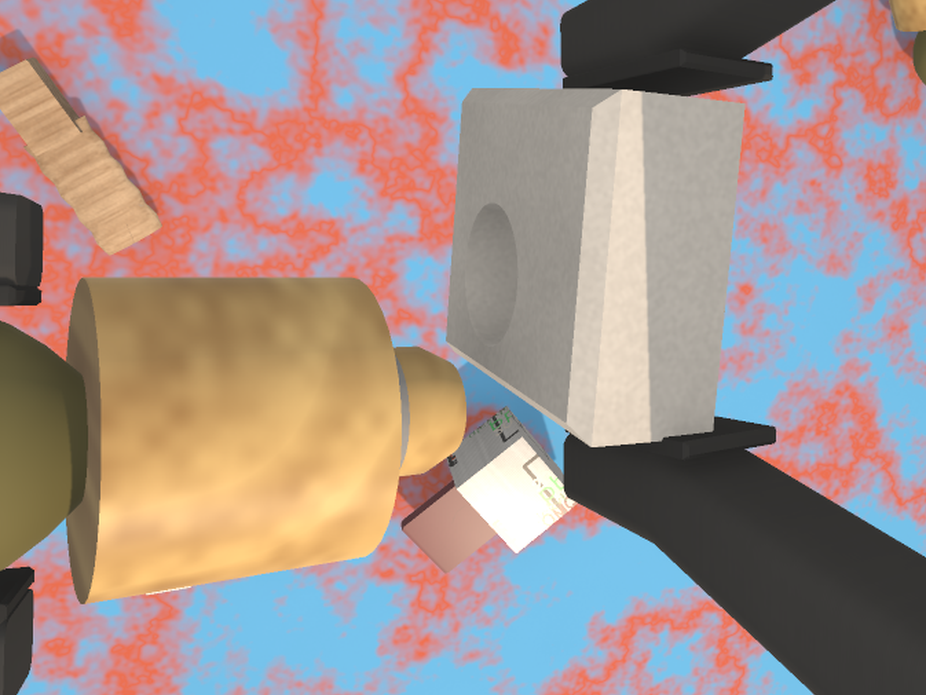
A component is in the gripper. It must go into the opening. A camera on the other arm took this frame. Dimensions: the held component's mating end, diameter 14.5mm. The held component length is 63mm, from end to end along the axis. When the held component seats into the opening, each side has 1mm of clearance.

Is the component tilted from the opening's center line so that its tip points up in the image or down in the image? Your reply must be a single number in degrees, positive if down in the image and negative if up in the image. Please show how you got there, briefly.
Tip at (446, 407)
30 mm back along its center line: (165, 430)
If it were straight, that would be at (161, 424)
The difference has a component of 4.0 px down in the image
At about 10.06 px/mm, that's 4.0 / 10.06 = 0.4 mm
Its back end leans asin(0.4 / 30) = 1° that way, so its tip points up in the image
Final answer: -1

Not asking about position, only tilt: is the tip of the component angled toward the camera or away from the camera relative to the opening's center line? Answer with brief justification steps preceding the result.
Tip at (446, 407)
30 mm back along its center line: (165, 430)
If it were straight, that would be at (161, 424)
The difference has a component of 2.8 px toward the camera
At about 1.07 px/mm, that's 2.8 / 1.07 = 2.6 mm
Its back end leans asin(2.6 / 30) = 5° that way, so its tip points away from the camera
Final answer: away

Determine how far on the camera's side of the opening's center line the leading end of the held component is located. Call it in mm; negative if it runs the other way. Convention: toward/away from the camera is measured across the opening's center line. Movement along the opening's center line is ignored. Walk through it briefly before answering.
Tip at (446, 407), opening at (489, 274)
Gap along the axis ≈ 3.4 mm
Pushed straight in, it lands at (474, 405)
Its miss has a component of 16.9 px away from the camera
Scale that way ≈ 3.08 px/mm
Offset = 16.9 / 3.08 = 5.5 mm
Final answer: -5.5

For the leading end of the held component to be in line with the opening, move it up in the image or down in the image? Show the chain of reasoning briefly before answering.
Tip at (446, 407), opening at (489, 274)
Gap along the axis ≈ 3.4 mm
Pushed straight in, it lands at (474, 405)
Its miss has a component of 130.4 px down in the image
Scale that way ≈ 8.58 px/mm
Offset = 130.4 / 8.58 = 15.2 mm
Final answer: up

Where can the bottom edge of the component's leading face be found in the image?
(447, 453)

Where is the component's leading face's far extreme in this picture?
(428, 405)

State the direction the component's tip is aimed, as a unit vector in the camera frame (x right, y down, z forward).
[0.81, 0.02, 0.58]
